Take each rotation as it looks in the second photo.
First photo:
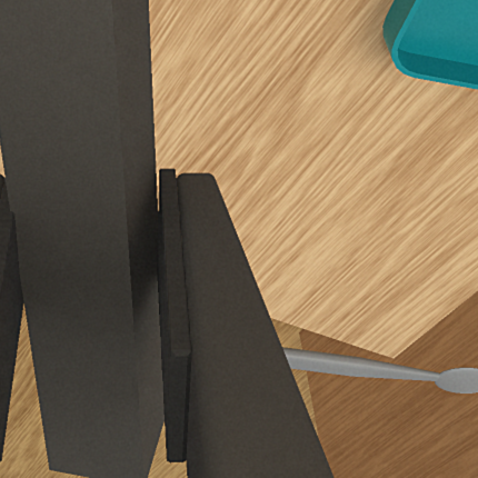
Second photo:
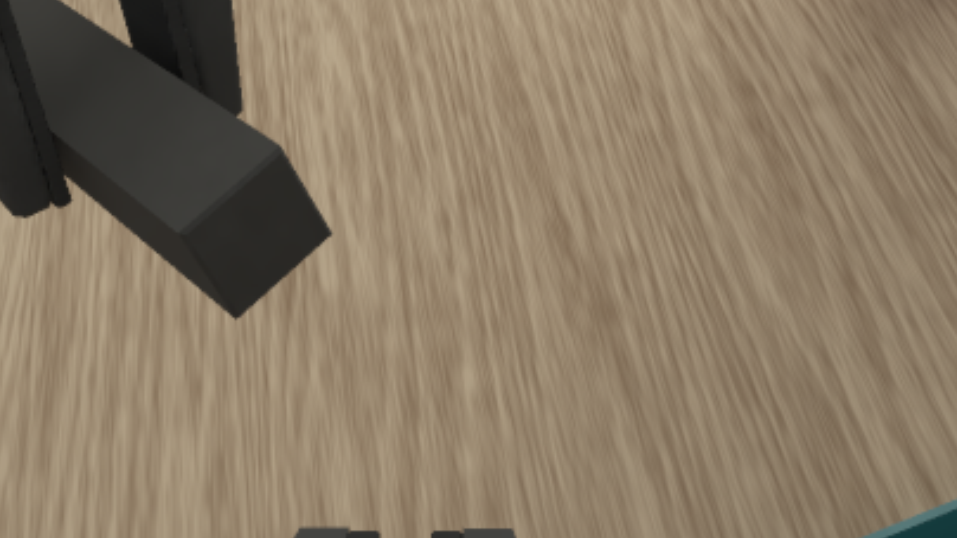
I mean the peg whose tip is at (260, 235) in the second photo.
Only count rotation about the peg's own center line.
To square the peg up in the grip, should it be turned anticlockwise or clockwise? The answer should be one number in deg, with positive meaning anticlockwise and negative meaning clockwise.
-15

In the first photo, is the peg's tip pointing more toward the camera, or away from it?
away

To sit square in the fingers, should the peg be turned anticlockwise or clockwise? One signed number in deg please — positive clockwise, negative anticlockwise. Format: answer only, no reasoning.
15
